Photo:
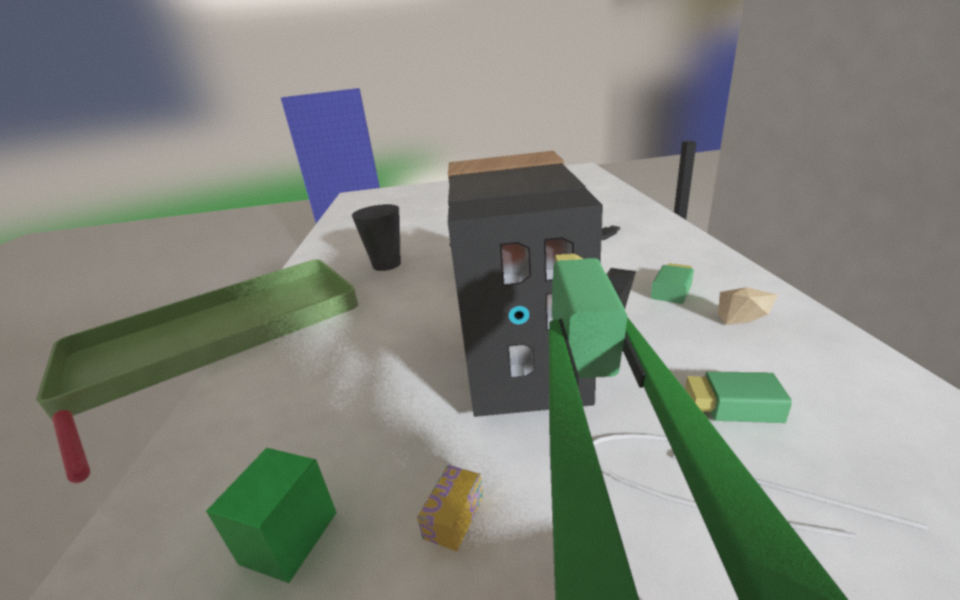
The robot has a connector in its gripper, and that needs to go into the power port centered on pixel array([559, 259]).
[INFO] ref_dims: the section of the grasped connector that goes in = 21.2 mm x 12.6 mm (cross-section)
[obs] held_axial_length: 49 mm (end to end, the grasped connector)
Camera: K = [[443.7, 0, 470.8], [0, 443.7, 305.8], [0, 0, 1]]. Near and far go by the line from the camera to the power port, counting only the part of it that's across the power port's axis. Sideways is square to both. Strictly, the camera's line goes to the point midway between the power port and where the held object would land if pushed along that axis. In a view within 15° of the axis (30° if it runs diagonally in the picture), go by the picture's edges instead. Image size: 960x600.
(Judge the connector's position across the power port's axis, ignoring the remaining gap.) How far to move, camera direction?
8.9 mm away from the camera.

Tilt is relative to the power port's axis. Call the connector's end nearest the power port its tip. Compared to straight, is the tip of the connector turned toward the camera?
Yes

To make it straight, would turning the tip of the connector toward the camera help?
No

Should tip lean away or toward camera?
away

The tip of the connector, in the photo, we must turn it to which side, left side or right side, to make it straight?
left
